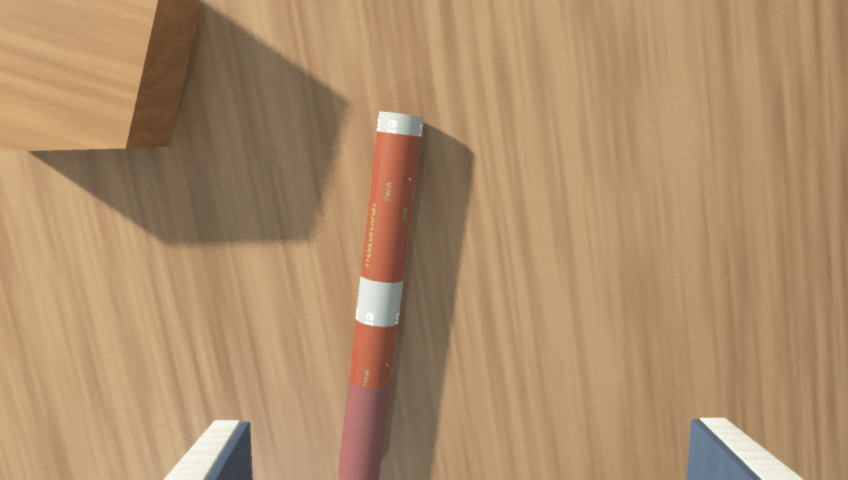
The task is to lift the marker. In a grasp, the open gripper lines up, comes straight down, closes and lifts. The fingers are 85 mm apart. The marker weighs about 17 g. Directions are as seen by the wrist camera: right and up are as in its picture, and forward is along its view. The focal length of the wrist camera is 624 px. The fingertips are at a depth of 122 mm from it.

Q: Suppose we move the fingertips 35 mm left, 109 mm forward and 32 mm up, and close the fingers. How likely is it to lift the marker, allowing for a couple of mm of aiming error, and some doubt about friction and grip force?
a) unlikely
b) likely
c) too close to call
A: c

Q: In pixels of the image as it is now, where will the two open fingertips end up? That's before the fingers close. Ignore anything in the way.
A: (239, 276) and (468, 276)

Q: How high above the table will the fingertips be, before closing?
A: 9 mm

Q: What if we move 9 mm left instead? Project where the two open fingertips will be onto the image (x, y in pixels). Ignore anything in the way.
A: (207, 472) and (641, 469)

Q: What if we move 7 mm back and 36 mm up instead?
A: (242, 287) and (702, 287)
